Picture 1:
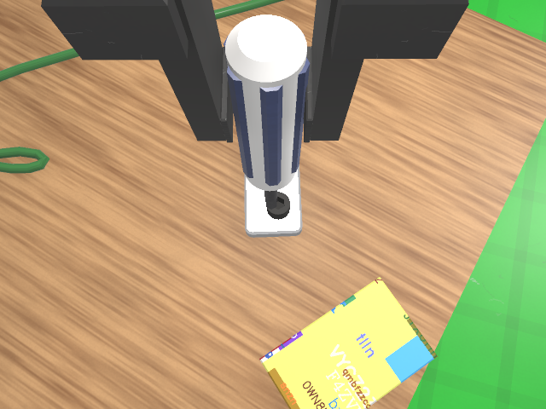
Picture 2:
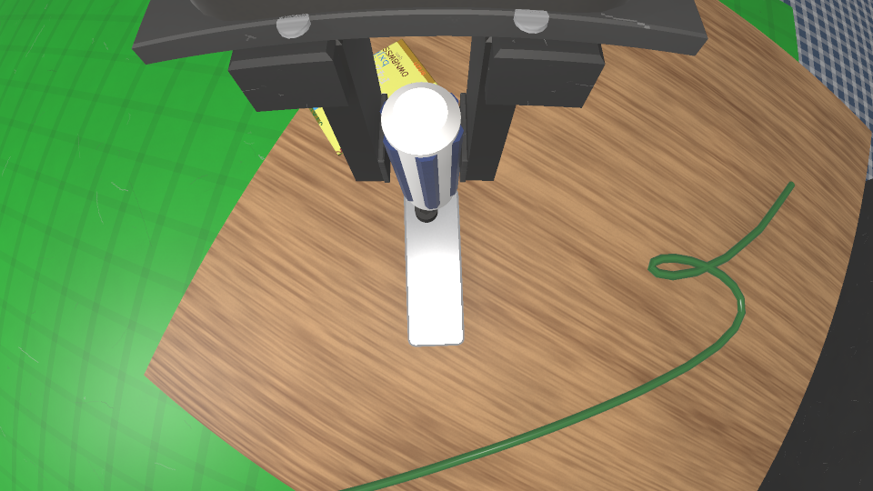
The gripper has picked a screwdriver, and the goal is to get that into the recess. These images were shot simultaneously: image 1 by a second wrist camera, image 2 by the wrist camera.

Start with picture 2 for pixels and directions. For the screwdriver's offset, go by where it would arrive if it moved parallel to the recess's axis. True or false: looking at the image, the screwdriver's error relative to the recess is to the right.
True

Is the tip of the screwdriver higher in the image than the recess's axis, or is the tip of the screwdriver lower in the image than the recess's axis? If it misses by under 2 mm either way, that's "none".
none

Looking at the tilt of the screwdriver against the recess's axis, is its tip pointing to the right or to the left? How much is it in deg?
1° right

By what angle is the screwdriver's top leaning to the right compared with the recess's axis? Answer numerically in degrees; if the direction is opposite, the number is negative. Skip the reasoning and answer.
-1

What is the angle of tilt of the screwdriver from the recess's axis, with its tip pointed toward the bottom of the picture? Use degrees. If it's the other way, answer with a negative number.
-1

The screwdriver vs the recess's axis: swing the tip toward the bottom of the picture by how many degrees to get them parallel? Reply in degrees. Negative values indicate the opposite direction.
1
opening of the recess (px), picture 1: (278, 203)
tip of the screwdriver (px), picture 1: (271, 204)
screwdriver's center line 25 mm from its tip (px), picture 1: (270, 181)
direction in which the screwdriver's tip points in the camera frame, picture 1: [-0.01, 0.34, 0.94]
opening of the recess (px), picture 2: (426, 208)
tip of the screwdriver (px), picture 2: (432, 206)
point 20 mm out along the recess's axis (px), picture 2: (424, 197)
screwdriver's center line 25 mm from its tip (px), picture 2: (430, 193)
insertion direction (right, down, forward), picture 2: [0.00, 0.14, 0.99]
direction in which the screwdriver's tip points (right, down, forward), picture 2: [0.02, 0.12, 0.99]
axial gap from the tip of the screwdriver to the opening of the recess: 0.2 mm
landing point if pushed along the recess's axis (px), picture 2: (432, 206)
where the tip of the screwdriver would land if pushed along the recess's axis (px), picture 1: (271, 204)

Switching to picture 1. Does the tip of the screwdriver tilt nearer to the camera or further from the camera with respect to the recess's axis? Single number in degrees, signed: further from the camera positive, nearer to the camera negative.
-1
